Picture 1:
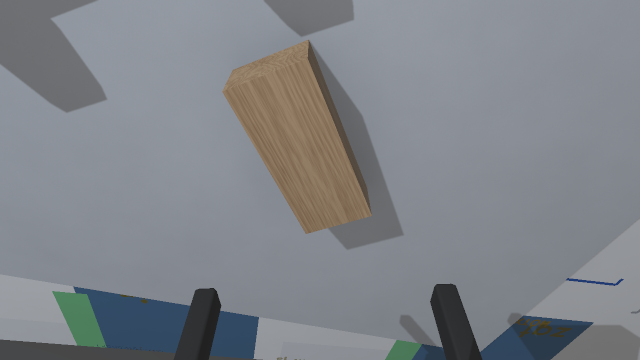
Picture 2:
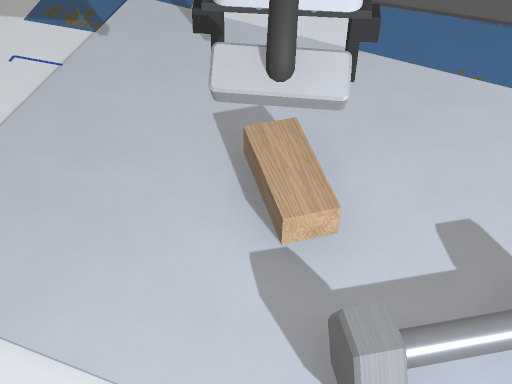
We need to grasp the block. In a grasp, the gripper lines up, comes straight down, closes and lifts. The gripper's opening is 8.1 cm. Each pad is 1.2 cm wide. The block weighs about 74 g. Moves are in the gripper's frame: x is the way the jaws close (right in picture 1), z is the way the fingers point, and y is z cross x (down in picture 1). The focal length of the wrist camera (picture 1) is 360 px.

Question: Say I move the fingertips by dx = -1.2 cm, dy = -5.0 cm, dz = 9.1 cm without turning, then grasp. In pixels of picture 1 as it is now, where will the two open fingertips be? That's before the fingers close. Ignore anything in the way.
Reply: [215, 77] and [378, 74]

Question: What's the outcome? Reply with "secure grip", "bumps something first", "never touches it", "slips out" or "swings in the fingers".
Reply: secure grip
